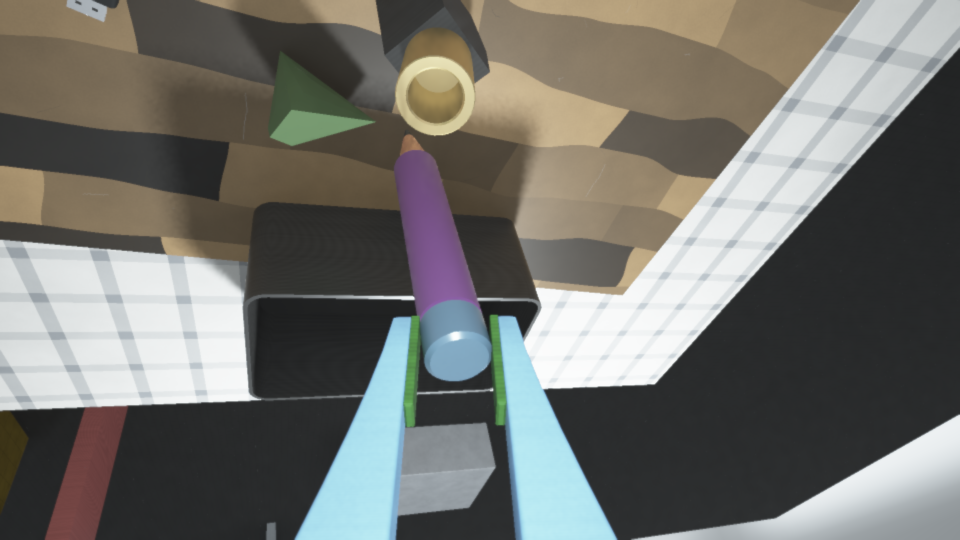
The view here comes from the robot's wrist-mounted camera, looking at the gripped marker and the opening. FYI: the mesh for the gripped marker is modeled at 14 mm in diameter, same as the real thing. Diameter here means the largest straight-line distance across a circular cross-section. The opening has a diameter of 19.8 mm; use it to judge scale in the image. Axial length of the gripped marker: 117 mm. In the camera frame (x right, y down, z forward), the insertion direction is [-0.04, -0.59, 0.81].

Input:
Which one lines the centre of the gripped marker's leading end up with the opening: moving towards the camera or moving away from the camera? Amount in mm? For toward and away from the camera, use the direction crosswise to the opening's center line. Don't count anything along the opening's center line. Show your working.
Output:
Leading end at [406, 131], opening at [435, 97]
Gap along the axis ≈ 1.3 mm
Pushed straight in, it lands at [407, 130]
Its miss has a component of 37.0 px away from the camera
Scale that way ≈ 2.66 px/mm
Offset = 37.0 / 2.66 = 13.9 mm
So: Towards, 13.9 mm
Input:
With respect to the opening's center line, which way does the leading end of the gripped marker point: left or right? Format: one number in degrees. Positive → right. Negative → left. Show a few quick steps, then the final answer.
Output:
Leading end at [406, 131]
50 mm back along its center line: [422, 197]
If it were straight, that would be at [395, 196]
The difference has a component of 26.9 px right
At about 3.42 px/mm, that's 26.9 / 3.42 = 7.9 mm
Its rear end leans asin(7.9 / 50) = 9° that way, so its leading end points left
So: -9
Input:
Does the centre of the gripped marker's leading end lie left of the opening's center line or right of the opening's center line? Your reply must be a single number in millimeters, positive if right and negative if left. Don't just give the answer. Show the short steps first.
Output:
Leading end at [406, 131], opening at [435, 97]
Gap along the axis ≈ 1.3 mm
Pushed straight in, it lands at [407, 130]
Its miss has a component of 23.8 px left
Scale that way ≈ 2.77 px/mm
Offset = 23.8 / 2.77 = 8.6 mm
So: -8.6
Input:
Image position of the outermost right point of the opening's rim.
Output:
[462, 102]
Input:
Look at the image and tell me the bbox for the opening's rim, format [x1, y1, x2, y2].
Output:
[407, 69, 463, 124]
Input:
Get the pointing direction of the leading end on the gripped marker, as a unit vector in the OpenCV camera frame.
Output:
[-0.20, -0.59, 0.78]
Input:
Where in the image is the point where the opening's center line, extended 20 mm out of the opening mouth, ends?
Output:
[433, 117]
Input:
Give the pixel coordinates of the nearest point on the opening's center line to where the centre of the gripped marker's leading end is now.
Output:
[435, 98]
